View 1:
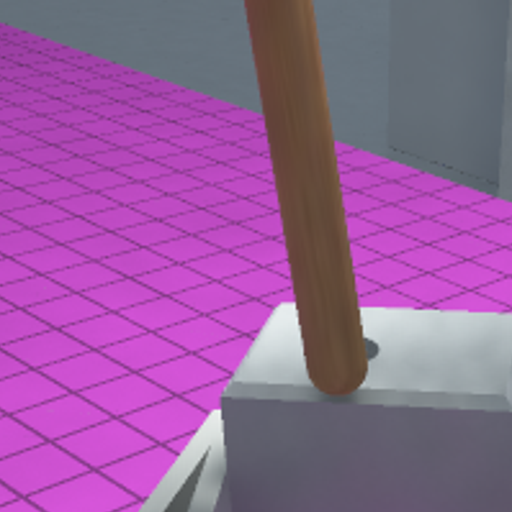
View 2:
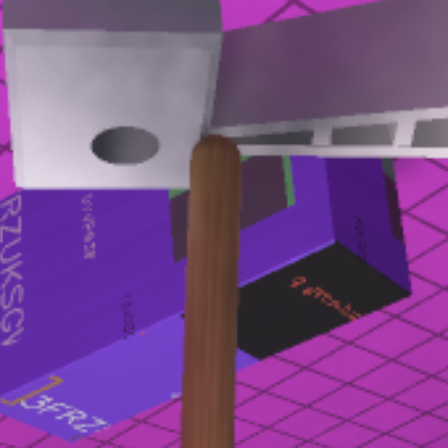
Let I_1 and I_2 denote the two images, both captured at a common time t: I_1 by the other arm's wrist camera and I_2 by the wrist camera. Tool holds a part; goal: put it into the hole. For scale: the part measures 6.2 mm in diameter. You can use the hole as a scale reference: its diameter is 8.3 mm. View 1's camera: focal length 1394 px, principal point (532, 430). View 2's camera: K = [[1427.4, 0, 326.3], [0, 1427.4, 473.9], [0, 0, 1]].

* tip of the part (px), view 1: (341, 393)
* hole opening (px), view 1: (341, 350)
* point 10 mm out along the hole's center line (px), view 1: (336, 265)
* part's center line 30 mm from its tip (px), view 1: (294, 101)
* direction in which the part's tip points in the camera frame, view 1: [0.10, 0.92, 0.38]
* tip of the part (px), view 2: (216, 137)
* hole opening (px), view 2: (125, 146)
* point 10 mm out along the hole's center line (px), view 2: (129, 217)
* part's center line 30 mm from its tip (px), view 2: (209, 371)
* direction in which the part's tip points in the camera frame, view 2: [0.01, -0.97, 0.25]
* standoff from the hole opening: 0.2 mm
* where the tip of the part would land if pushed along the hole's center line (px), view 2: (216, 136)
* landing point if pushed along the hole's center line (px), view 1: (341, 395)
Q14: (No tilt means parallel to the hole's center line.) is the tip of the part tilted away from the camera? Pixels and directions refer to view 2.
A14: no
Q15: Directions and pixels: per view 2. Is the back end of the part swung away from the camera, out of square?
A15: Yes
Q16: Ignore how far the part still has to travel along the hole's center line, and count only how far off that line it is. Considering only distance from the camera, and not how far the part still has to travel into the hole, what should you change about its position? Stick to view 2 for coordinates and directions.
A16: Move it farther from the camera
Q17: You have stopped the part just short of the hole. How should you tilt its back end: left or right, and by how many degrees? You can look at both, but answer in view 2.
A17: Right, 6°
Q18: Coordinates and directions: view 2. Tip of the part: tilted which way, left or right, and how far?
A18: 6° to the right
